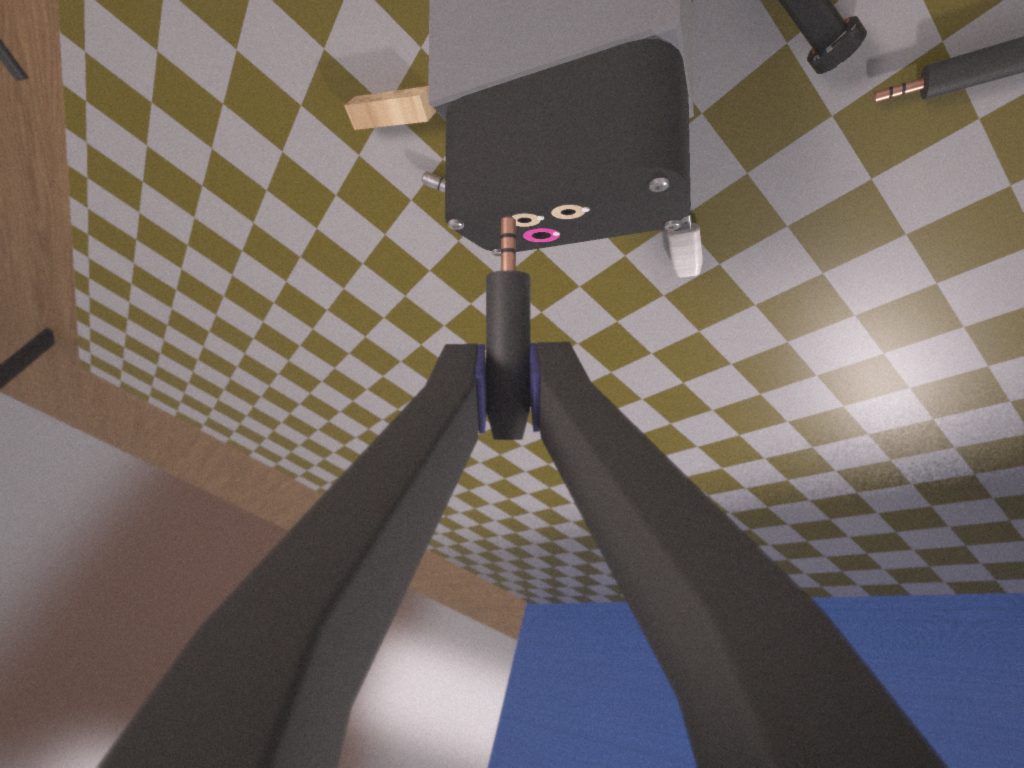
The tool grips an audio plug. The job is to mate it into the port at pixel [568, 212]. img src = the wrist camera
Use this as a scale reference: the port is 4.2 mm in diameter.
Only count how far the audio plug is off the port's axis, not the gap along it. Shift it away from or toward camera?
Away

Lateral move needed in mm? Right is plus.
15 mm

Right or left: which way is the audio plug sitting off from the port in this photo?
left

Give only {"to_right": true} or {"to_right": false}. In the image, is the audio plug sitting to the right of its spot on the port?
{"to_right": false}
